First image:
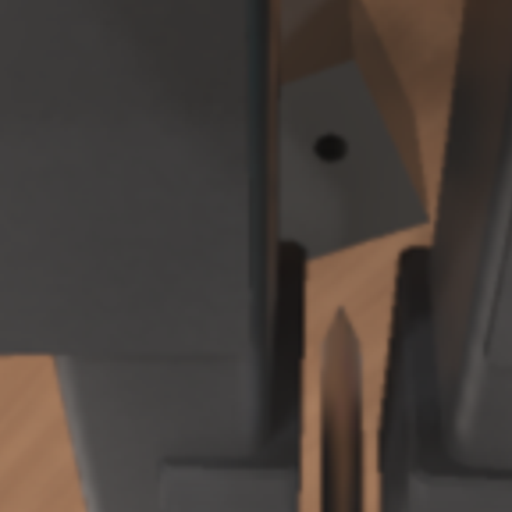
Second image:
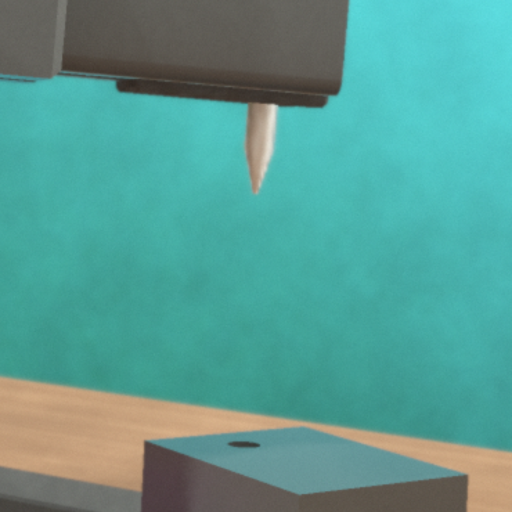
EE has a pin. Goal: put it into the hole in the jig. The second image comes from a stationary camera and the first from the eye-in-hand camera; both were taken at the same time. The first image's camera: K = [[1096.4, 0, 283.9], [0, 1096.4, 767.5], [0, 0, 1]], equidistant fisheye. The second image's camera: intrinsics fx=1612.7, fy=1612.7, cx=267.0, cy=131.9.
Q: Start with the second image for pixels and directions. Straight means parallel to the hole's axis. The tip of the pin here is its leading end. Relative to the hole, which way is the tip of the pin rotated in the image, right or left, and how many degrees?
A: Left, 2.2 degrees
